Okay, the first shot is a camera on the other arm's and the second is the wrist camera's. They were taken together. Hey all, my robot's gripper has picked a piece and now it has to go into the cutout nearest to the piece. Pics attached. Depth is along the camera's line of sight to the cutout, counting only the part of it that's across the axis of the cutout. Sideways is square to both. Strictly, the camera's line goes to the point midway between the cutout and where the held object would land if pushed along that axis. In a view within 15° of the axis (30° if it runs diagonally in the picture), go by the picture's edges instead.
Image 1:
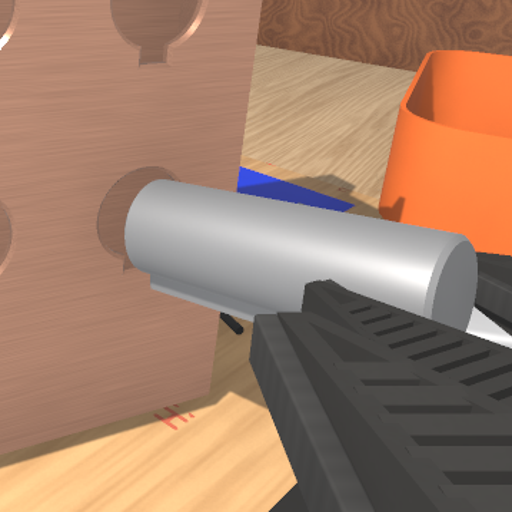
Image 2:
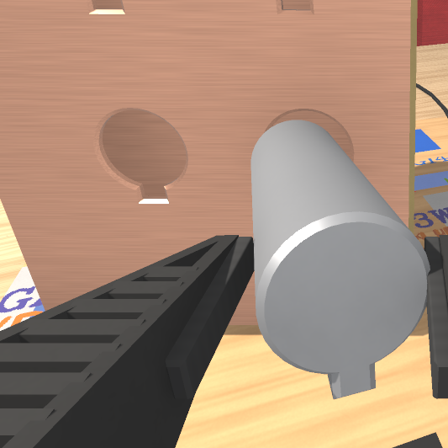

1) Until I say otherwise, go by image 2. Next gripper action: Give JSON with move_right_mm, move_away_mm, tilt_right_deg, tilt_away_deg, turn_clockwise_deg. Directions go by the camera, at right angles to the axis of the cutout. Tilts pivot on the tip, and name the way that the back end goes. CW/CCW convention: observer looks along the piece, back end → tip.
{"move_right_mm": 1.7, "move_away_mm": 0.0, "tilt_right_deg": -12, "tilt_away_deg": 17, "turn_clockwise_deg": 0}
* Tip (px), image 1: [153, 225]
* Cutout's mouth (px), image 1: [142, 214]
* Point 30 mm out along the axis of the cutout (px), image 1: [210, 268]
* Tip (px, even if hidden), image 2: [296, 161]
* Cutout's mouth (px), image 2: [307, 152]
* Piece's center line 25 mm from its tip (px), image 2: [307, 191]
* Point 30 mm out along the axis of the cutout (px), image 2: [282, 207]
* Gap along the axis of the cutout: 8 mm
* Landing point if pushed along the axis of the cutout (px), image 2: [302, 149]
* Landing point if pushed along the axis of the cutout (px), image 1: [137, 212]
